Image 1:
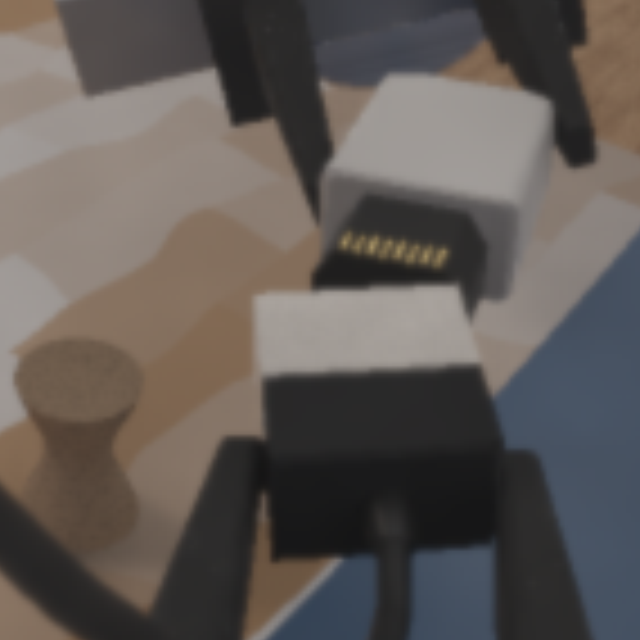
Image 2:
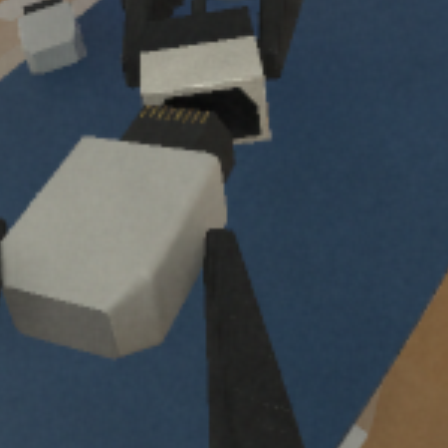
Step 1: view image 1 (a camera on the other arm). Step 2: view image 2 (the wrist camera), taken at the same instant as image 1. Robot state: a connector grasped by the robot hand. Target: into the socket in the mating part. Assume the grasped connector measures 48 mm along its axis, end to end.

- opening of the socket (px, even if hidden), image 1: (354, 340)
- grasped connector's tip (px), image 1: (385, 298)
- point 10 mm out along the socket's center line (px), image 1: (344, 291)
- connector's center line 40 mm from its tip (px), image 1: (462, 141)
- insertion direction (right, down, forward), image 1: [0.12, 0.44, -0.89]
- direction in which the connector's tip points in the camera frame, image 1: [-0.30, 0.42, -0.86]
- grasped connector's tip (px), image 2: (183, 132)
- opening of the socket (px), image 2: (206, 118)
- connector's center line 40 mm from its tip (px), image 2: (84, 285)
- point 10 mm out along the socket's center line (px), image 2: (210, 150)
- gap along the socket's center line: 6 mm
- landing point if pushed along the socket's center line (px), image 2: (182, 114)
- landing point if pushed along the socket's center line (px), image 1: (392, 327)
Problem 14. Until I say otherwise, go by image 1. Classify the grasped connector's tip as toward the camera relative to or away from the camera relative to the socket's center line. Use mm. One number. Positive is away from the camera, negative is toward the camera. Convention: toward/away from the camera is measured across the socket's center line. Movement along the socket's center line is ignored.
-1
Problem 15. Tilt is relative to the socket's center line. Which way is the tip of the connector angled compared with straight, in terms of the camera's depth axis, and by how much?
Toward the camera, 4.5°
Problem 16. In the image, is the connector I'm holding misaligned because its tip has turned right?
No
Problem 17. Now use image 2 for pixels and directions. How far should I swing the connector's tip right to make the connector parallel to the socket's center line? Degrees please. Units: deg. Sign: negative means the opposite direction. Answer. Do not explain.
-24.1
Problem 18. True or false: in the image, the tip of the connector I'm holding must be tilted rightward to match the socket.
False
